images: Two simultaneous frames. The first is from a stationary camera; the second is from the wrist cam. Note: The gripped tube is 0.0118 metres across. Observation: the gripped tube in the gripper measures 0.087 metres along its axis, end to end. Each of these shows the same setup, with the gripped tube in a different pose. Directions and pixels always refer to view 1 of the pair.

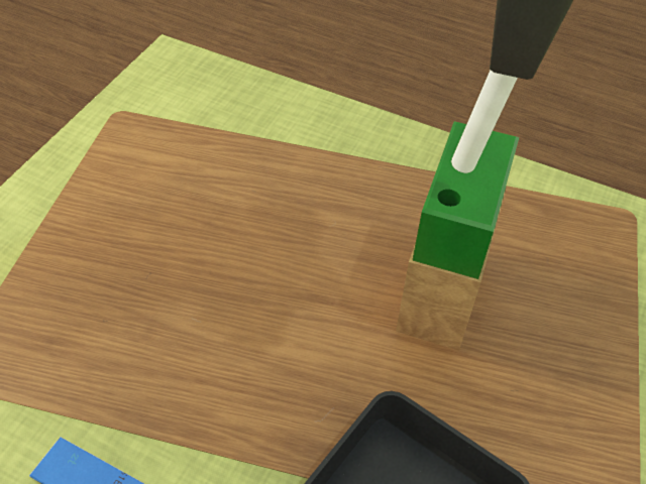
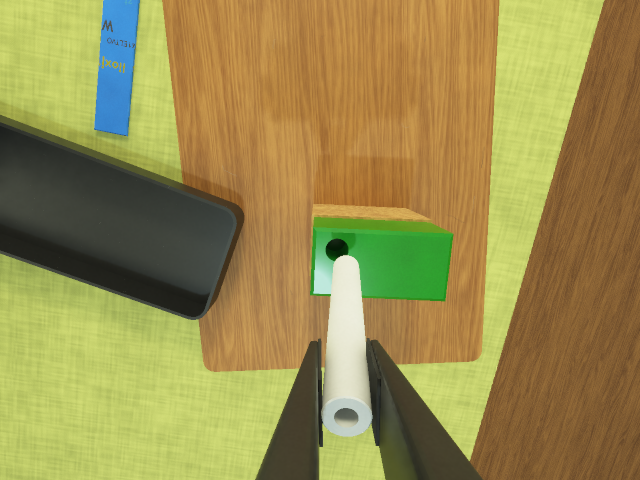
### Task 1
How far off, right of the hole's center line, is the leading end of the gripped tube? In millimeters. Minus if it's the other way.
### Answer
3.0
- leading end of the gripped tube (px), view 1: (463, 163)
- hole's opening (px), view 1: (449, 197)
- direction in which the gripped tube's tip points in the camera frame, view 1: [-0.13, 0.54, 0.83]
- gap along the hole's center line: 22.8 mm

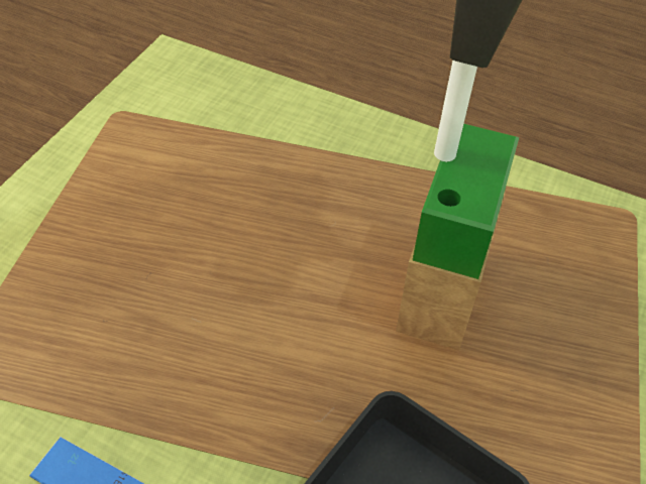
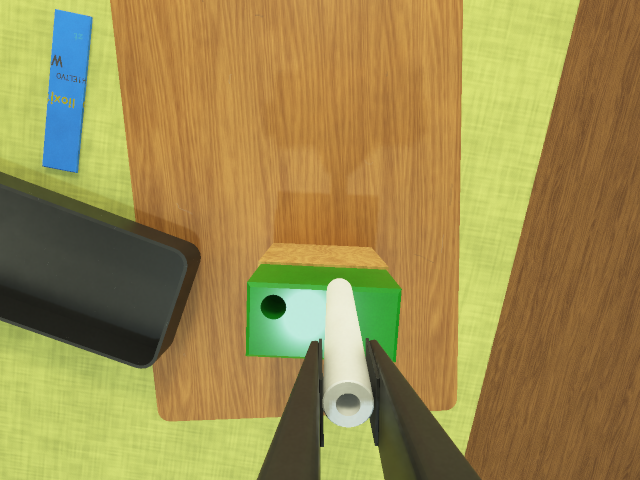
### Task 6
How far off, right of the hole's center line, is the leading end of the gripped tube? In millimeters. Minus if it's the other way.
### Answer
-7.0
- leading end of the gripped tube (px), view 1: (445, 153)
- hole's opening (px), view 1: (449, 197)
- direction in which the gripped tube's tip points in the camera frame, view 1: [-0.03, 0.61, 0.80]
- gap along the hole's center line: 0.4 mm

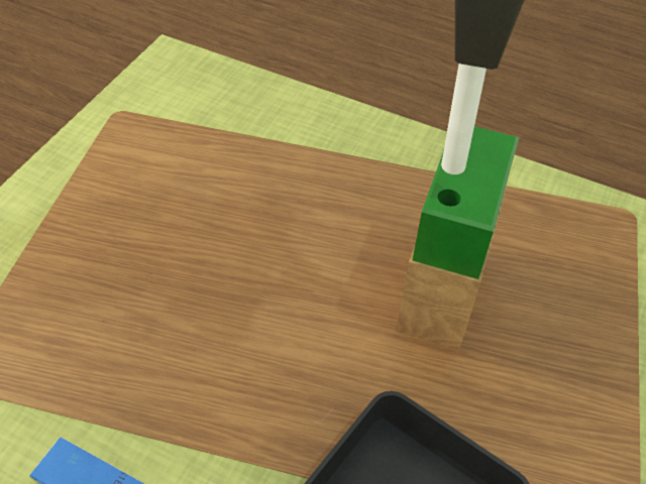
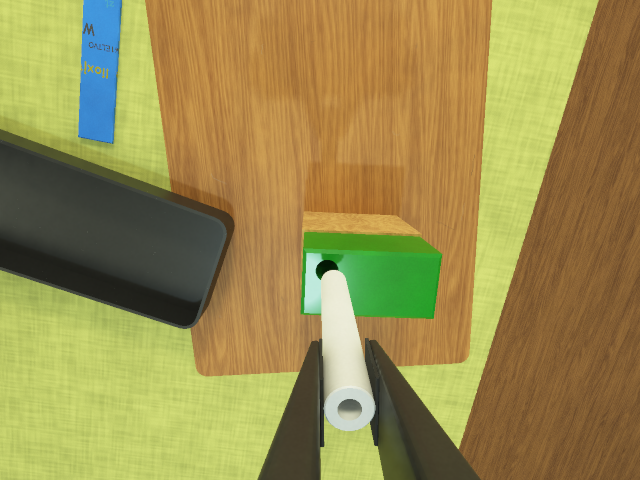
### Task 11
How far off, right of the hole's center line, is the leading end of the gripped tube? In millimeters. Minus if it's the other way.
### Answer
-1.4
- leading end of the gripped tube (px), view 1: (453, 165)
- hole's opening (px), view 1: (449, 197)
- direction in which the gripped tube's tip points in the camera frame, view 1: [0.00, 0.62, 0.78]
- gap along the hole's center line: 20.7 mm
